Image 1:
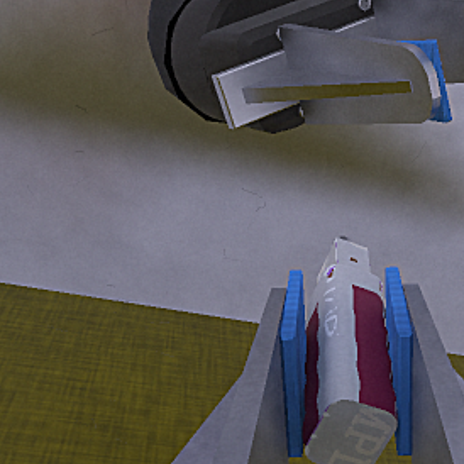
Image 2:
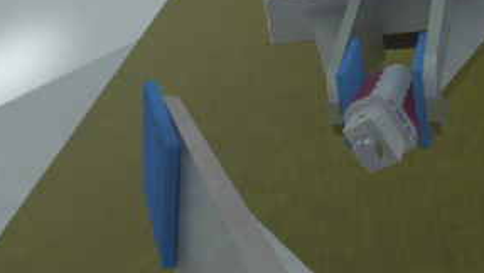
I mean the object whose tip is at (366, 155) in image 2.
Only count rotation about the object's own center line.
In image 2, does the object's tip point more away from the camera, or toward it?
Toward

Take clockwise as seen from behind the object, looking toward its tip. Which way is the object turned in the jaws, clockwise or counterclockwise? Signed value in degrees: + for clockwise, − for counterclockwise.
24.5
